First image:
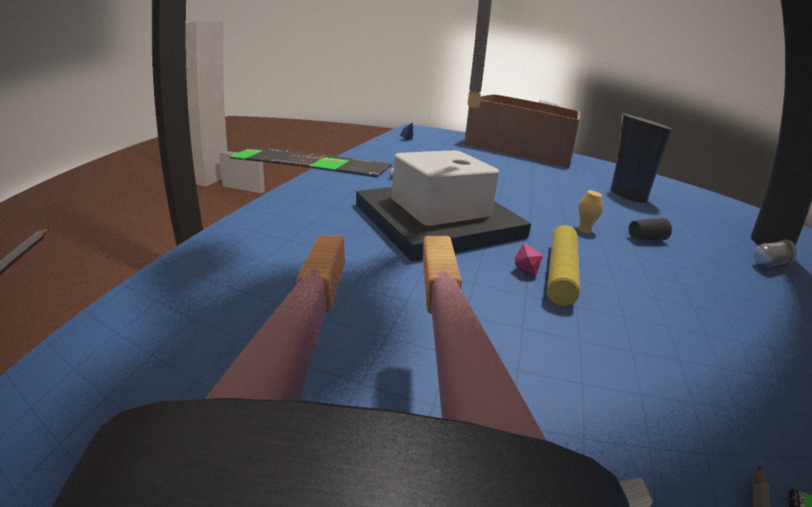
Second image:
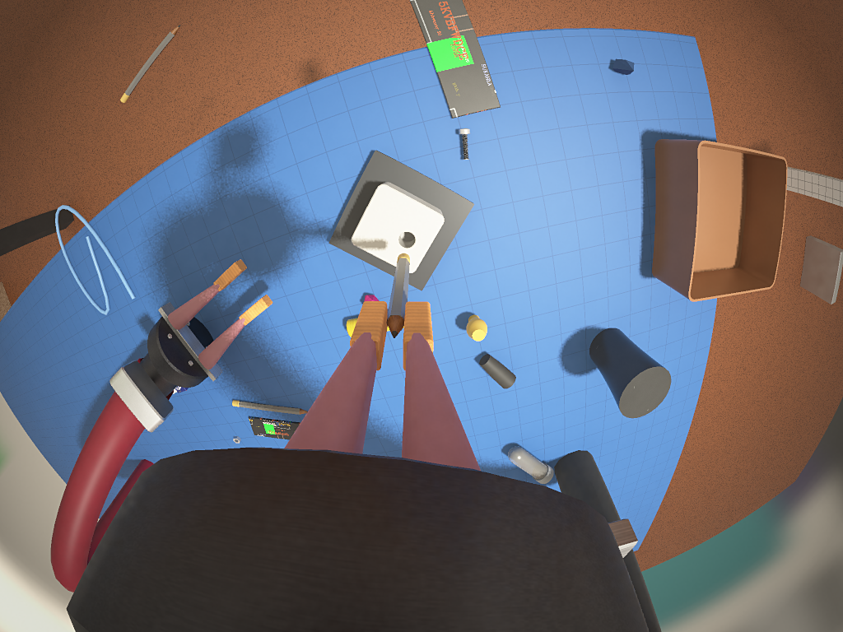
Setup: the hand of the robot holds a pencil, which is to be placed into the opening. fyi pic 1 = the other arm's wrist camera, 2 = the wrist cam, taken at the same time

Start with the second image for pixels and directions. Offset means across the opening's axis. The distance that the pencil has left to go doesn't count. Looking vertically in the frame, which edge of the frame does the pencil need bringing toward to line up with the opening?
The top edge

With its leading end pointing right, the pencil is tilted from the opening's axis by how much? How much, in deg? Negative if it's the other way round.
-1

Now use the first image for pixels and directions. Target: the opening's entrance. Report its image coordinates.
(461, 161)

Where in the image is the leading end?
(473, 107)

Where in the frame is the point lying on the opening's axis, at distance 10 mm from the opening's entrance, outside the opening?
(463, 148)

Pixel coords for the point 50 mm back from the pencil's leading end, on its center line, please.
(481, 33)

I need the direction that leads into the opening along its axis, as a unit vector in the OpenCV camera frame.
[-0.07, 0.87, 0.49]

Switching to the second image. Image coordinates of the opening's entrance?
(406, 240)

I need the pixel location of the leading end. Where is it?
(403, 258)

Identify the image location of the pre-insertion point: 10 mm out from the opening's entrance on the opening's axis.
(406, 243)

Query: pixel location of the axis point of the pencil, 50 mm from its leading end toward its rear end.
(400, 284)

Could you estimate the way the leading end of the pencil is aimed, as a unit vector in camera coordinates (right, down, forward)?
[0.00, -0.43, 0.90]

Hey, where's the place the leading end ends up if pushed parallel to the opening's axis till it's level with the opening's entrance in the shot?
(406, 244)

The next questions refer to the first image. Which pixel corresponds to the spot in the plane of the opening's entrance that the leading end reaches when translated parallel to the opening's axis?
(466, 163)
